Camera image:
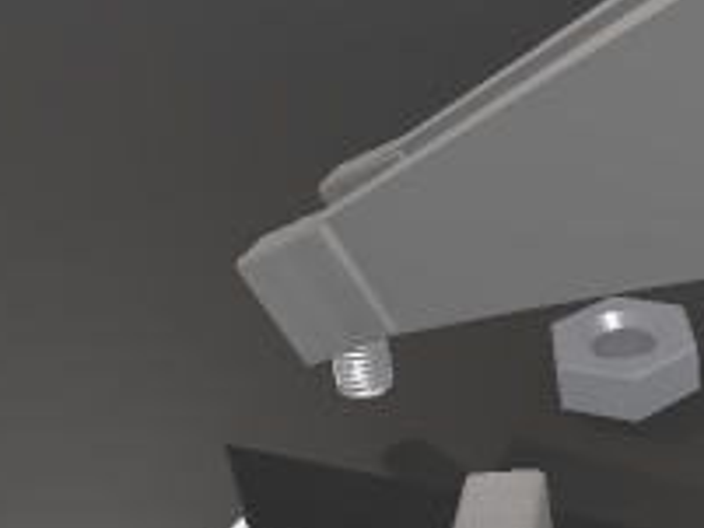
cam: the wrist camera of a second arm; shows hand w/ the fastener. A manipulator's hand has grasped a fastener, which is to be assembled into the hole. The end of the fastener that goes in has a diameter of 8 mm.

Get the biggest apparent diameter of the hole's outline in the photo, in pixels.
63

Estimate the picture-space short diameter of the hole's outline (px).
34

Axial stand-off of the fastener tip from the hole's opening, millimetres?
0 mm

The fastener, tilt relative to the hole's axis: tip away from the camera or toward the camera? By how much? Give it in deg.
1 degree away

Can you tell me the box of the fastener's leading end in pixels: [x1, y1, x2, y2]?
[338, 368, 392, 399]

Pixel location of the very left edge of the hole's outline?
[590, 339]

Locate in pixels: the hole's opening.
[622, 334]

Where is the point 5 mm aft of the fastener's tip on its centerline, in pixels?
[360, 354]

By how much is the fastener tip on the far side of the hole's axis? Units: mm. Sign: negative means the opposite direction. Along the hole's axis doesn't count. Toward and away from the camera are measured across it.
-3

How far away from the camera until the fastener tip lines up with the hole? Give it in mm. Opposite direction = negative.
3

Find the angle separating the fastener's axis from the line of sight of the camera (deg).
56

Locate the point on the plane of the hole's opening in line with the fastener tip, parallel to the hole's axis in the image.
[365, 385]

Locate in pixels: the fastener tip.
[365, 383]
